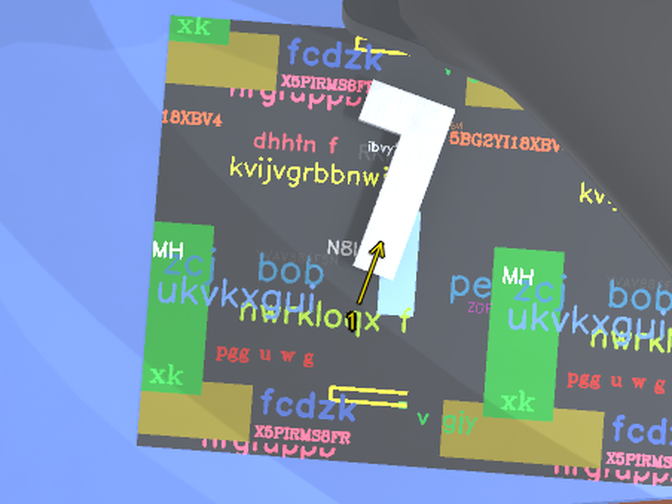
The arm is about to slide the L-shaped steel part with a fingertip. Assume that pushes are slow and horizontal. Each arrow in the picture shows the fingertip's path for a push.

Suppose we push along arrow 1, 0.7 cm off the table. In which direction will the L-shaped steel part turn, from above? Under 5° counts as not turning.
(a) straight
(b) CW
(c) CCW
a
